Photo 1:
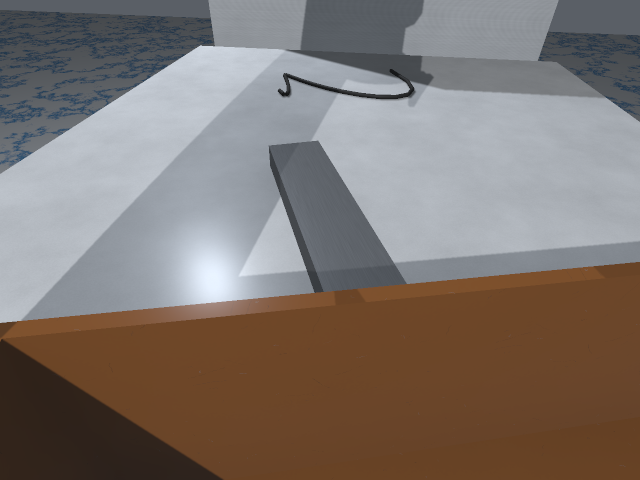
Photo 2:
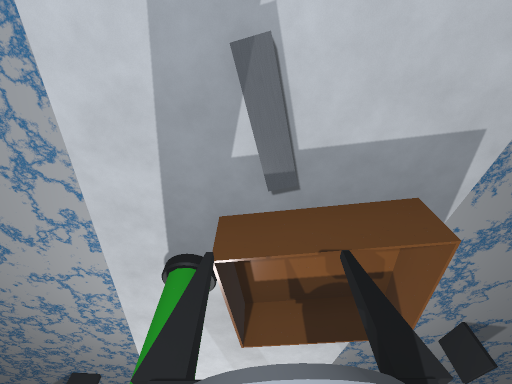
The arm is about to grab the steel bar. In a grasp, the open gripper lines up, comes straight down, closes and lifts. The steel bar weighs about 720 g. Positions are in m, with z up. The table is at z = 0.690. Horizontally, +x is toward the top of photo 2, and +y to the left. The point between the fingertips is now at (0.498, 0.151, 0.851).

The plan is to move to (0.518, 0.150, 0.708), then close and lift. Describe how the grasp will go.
The fingers miss it, and close on air.

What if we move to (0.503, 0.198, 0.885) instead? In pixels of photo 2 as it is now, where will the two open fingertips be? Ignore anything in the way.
(93, 308) and (259, 306)
